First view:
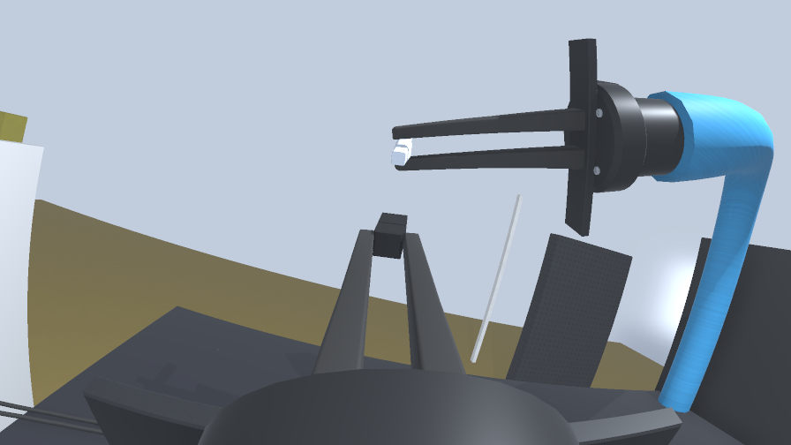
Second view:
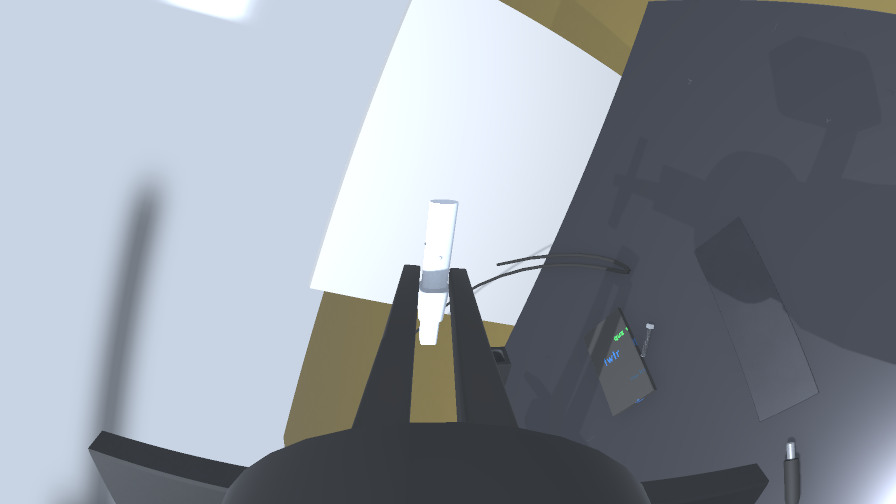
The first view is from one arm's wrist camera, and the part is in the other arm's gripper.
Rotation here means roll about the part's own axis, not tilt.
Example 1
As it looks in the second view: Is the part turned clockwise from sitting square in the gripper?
no
